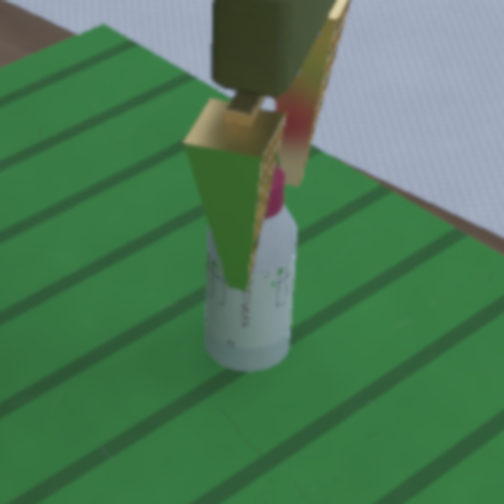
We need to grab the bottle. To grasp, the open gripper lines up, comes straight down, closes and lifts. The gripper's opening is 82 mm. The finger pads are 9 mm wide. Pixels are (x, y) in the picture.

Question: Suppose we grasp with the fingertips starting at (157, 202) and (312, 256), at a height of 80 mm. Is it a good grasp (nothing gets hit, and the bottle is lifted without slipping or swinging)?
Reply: No
